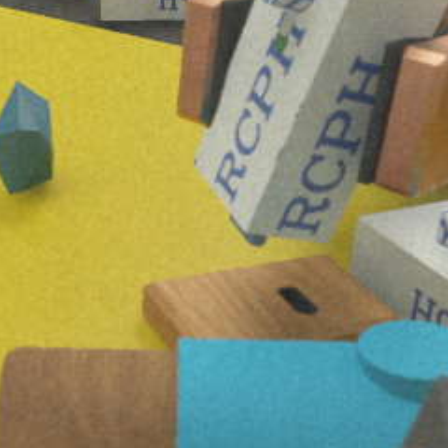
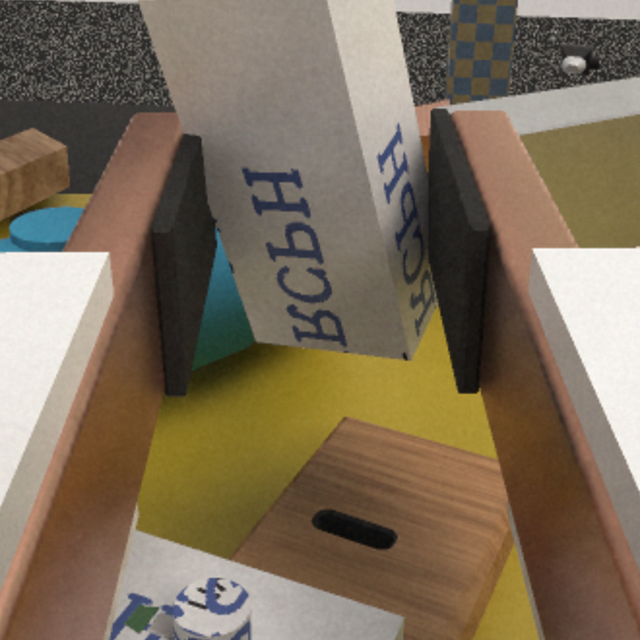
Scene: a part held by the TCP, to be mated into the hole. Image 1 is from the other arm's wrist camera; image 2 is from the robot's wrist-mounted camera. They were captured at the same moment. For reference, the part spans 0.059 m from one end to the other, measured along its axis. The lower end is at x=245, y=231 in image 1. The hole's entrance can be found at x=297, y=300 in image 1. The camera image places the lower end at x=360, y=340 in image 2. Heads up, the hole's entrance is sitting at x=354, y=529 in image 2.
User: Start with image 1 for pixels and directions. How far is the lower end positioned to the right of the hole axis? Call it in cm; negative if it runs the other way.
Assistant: -1.1
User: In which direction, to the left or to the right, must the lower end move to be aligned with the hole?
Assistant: Right
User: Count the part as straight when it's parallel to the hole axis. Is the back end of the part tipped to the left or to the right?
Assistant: right
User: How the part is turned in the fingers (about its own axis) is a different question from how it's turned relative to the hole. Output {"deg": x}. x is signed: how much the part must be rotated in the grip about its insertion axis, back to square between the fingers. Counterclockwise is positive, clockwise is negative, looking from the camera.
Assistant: {"deg": 24}
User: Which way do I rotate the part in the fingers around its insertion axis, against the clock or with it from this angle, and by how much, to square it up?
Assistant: Against the clock, 24°
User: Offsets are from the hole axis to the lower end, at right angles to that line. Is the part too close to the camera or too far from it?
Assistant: Too close
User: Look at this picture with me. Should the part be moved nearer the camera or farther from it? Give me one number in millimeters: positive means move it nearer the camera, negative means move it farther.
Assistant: -14 mm
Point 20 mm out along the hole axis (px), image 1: x=310, y=204
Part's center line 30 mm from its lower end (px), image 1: x=318, y=65
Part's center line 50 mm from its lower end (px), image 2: x=278, y=35
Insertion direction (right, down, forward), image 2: [-0.02, 0.93, 0.37]
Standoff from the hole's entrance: 2.0 cm
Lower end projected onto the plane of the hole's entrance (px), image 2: x=355, y=451
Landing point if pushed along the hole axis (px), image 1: x=236, y=329
